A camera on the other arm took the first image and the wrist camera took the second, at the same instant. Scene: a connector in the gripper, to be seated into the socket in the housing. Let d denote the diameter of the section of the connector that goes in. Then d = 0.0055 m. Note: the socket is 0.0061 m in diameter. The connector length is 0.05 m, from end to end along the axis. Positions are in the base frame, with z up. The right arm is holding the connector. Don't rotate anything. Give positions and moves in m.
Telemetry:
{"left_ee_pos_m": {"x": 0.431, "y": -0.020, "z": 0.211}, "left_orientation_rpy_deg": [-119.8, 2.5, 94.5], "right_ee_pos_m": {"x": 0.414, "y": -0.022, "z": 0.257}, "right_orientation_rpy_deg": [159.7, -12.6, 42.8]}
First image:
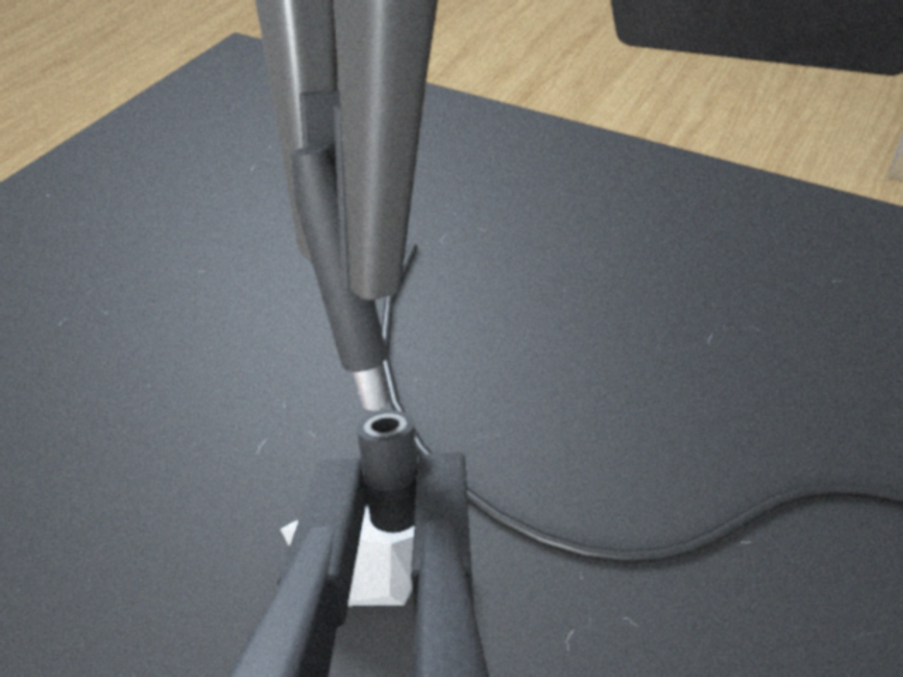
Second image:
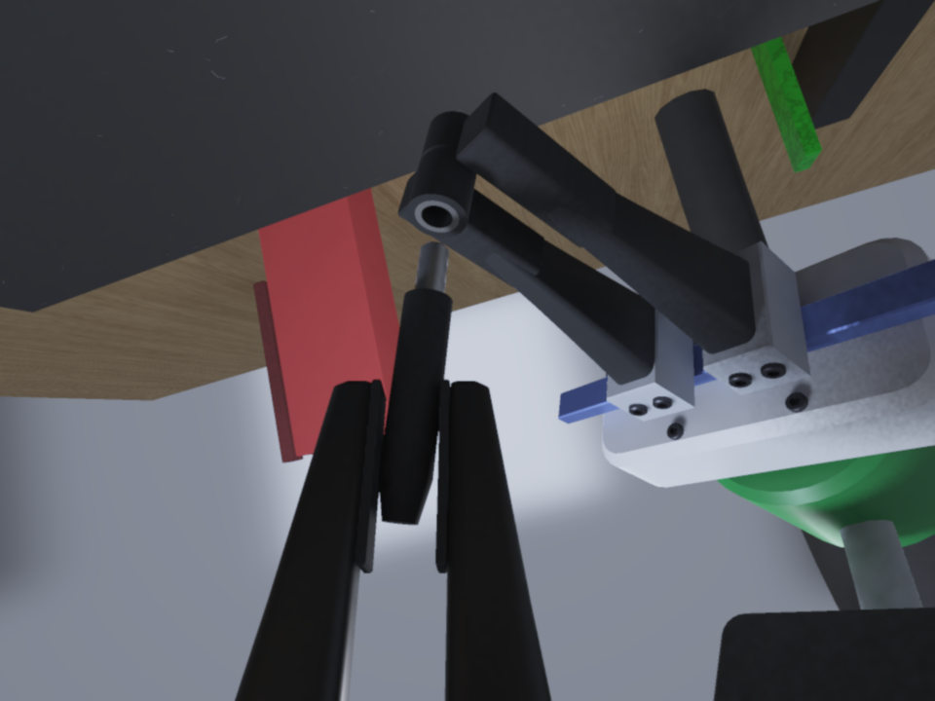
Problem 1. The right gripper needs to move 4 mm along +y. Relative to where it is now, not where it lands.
{"x": 0.000, "y": 0.004, "z": 0.000}

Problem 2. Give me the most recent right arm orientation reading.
[159.7, -12.6, 42.8]
